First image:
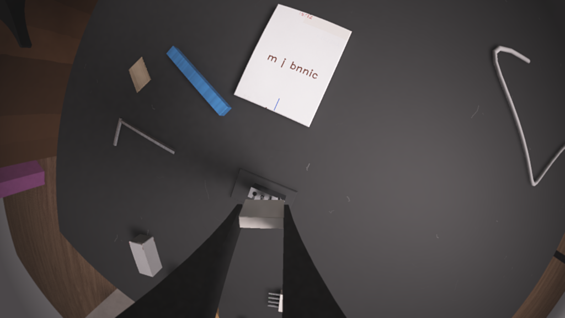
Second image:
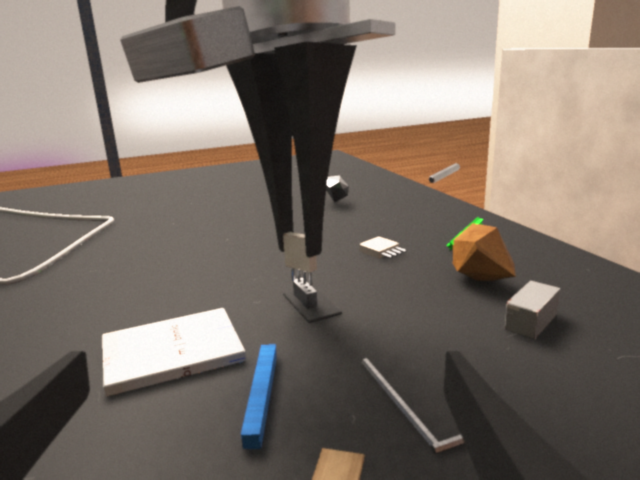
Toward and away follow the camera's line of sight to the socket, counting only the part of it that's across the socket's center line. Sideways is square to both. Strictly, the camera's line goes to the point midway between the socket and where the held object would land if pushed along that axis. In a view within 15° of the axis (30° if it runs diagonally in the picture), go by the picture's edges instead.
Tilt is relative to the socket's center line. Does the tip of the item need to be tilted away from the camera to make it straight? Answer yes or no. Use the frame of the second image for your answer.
yes

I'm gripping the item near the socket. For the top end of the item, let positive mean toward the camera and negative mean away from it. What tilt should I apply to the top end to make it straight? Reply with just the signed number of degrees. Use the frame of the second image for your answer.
7

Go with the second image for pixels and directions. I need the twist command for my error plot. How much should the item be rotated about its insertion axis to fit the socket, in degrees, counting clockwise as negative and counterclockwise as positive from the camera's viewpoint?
-21°

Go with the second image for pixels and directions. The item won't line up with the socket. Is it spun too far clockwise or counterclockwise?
It's spun 21° too far counterclockwise.

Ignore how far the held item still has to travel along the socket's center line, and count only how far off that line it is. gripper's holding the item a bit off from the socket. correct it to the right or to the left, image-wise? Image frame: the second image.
to the right

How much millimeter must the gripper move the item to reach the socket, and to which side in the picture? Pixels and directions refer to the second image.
1.4 mm to the right

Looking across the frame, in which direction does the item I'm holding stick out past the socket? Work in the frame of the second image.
To the left.
